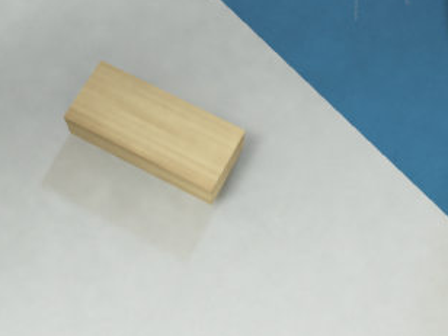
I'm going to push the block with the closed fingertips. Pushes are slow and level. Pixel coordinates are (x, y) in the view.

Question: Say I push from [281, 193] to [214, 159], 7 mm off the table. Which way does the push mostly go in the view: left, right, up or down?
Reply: left

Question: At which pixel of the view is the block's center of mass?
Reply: [155, 131]

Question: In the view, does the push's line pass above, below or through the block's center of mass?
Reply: Through it

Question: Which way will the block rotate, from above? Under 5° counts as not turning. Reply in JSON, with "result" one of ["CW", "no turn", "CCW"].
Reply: {"result": "no turn"}
